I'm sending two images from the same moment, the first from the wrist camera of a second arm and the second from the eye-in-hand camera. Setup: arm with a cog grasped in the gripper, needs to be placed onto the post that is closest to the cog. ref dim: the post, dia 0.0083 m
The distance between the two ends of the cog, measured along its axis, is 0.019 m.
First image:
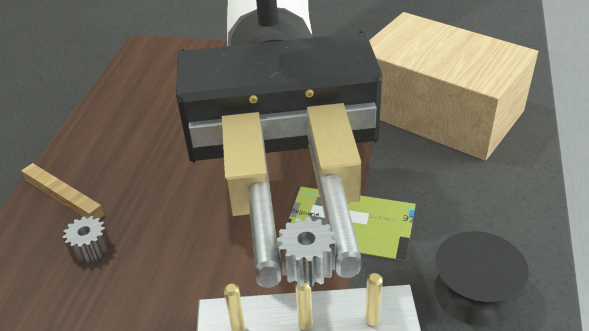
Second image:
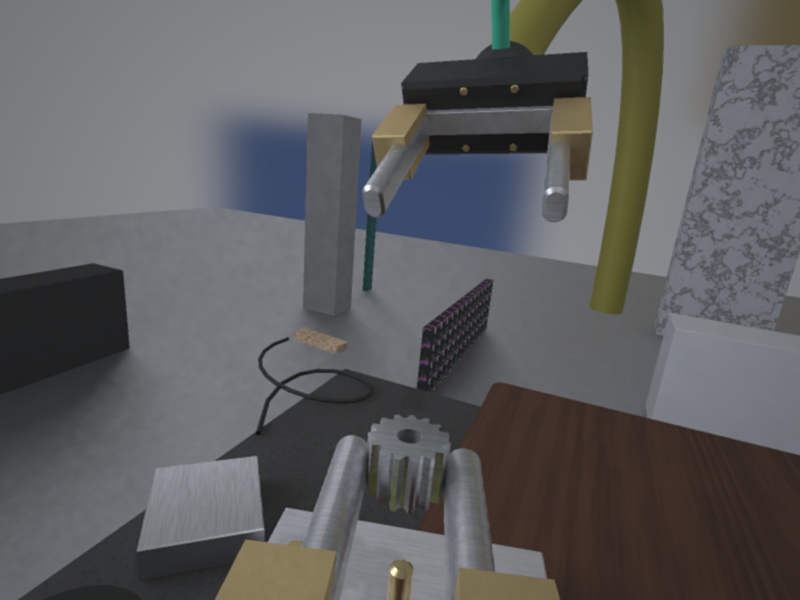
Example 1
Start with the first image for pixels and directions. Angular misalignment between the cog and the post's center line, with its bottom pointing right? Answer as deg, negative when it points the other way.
0

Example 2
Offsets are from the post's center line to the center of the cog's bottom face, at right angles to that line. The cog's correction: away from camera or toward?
Away from the camera.

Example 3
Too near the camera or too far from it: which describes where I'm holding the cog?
Too near the camera.
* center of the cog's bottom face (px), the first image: x=307, y=264
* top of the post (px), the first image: x=303, y=282
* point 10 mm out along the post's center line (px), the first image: x=302, y=270
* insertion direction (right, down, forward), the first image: [0.05, 0.75, 0.66]
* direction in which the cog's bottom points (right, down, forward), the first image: [0.05, 0.75, 0.66]
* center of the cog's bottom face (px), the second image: x=404, y=484
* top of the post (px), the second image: x=402, y=565
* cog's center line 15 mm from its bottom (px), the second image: x=408, y=447
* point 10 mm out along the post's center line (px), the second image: x=404, y=542
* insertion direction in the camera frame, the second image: [-0.08, 0.95, 0.29]
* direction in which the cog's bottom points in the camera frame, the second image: [-0.08, 0.95, 0.29]
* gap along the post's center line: 25.6 mm
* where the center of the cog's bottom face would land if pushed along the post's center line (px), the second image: x=398, y=543
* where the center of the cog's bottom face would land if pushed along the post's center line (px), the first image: x=309, y=296

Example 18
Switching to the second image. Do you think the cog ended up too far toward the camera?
No

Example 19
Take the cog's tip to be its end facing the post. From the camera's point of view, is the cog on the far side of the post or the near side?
The far side
